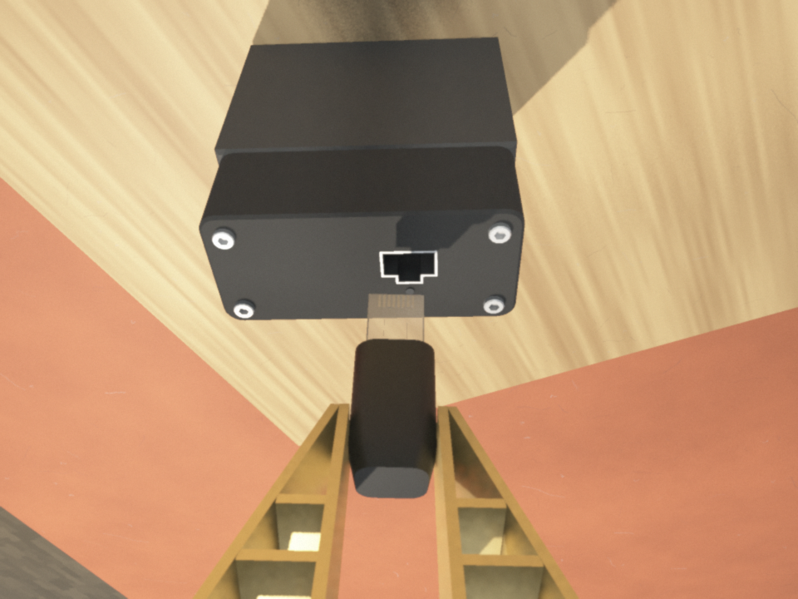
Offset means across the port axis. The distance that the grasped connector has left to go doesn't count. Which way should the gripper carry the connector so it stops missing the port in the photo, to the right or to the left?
It should carry it to the right.
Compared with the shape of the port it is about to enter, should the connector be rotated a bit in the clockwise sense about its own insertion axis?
No
